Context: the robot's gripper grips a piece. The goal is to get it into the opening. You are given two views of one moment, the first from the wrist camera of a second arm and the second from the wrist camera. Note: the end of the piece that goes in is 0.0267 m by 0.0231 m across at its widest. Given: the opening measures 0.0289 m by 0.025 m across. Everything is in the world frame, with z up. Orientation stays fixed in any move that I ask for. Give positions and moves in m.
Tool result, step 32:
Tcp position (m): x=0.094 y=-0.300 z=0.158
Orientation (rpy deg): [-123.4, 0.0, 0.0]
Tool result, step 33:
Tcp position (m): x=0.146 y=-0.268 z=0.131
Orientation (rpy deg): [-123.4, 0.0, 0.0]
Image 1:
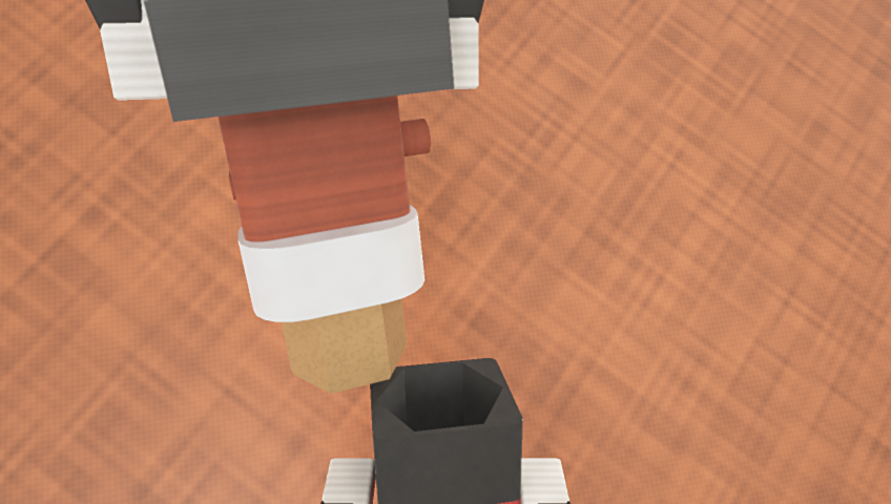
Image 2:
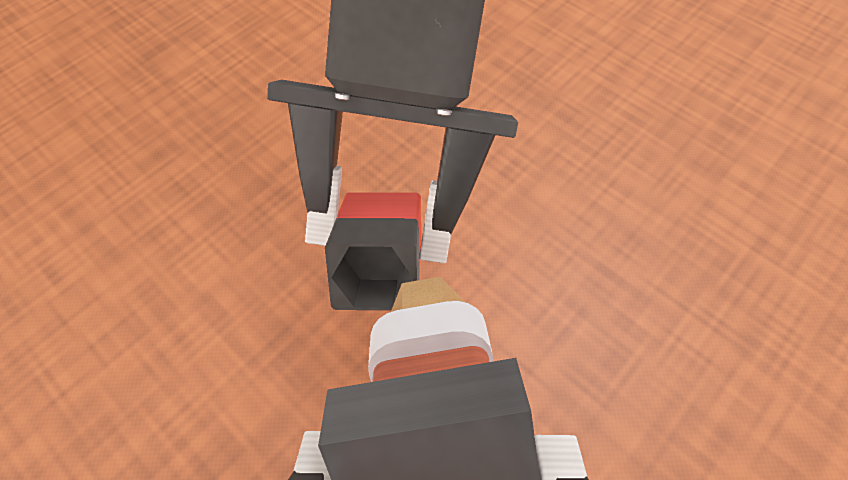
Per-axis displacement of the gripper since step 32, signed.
x=0.052 y=0.032 z=-0.027
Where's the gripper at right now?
x=0.146 y=-0.268 z=0.131
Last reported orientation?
[-123.4, 0.0, 0.0]
